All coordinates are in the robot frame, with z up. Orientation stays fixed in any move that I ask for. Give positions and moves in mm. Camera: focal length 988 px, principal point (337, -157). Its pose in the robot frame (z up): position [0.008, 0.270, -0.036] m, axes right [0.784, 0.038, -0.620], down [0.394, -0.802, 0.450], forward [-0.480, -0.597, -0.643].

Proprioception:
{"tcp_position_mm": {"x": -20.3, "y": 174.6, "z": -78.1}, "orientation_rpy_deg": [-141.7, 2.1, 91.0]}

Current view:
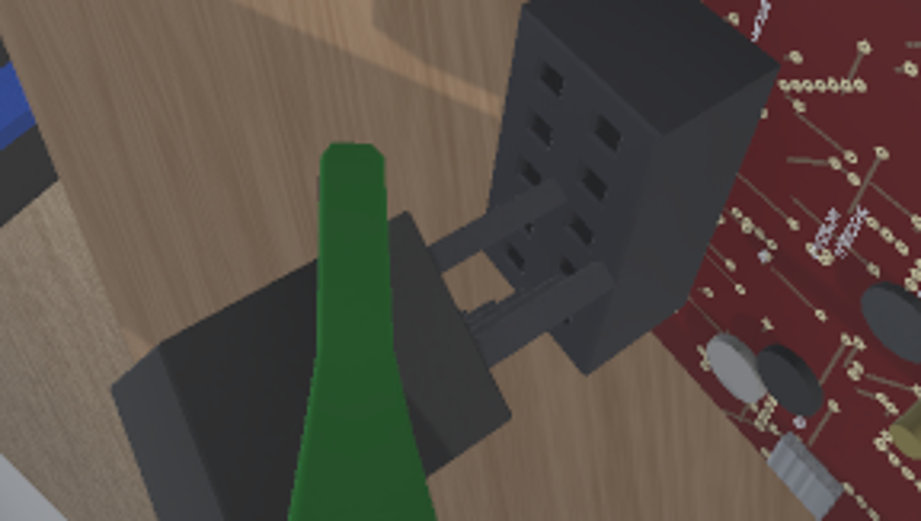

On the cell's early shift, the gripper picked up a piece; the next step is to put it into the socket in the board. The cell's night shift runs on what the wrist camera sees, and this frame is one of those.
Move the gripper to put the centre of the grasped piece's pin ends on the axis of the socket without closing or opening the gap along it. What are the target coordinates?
{"x": -22.7, "y": 175.4, "z": -79.0}

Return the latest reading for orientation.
[-141.7, 2.1, 91.0]
